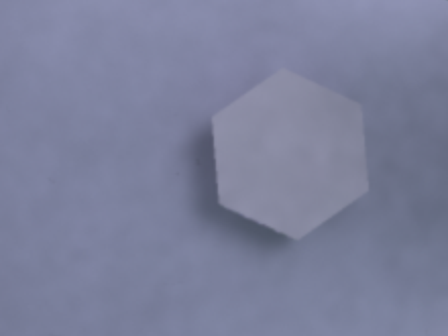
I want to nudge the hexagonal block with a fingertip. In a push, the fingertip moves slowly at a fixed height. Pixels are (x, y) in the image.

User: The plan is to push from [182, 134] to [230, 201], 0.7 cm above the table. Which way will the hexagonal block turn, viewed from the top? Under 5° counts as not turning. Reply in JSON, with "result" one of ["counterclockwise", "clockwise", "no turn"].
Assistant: {"result": "counterclockwise"}
